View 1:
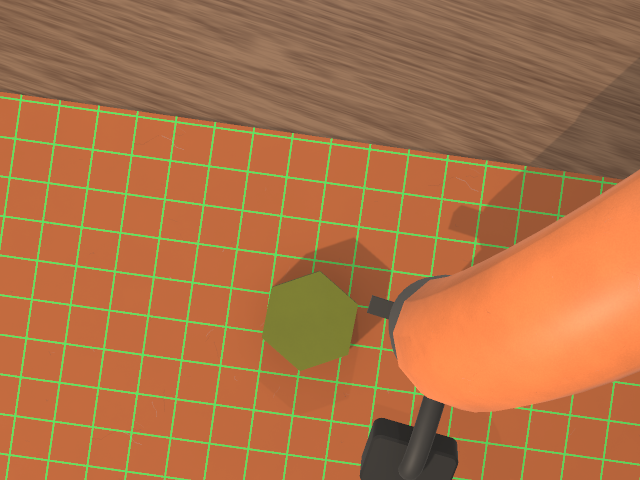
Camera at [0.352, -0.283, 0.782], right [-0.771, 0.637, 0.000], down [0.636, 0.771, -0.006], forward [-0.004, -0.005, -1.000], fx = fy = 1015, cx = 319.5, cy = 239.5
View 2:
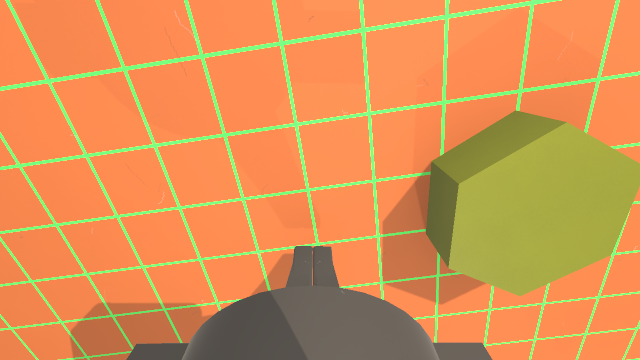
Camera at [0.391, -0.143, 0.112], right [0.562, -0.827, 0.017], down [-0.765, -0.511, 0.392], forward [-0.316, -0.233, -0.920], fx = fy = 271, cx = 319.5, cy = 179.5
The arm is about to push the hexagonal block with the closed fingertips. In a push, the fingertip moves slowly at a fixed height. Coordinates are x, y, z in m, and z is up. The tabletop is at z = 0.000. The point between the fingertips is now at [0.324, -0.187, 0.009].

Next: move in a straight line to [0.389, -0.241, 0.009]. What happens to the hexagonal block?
It slides along with almost no turn.

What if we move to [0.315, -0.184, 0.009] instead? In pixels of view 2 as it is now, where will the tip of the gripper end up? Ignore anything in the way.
[297, 261]

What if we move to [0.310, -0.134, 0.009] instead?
[194, 219]

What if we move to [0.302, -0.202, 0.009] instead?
[313, 294]

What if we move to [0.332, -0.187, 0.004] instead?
[323, 233]
